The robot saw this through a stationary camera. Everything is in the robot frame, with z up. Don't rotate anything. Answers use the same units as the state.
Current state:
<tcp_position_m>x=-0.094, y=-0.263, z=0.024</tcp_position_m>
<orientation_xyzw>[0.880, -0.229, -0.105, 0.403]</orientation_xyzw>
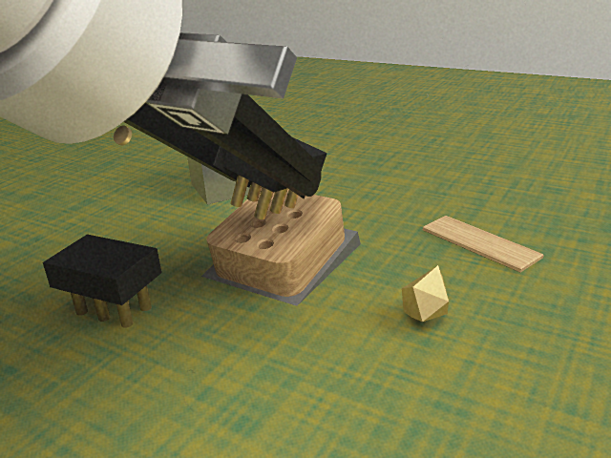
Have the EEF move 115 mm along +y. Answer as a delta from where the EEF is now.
x=0.000, y=0.115, z=0.000
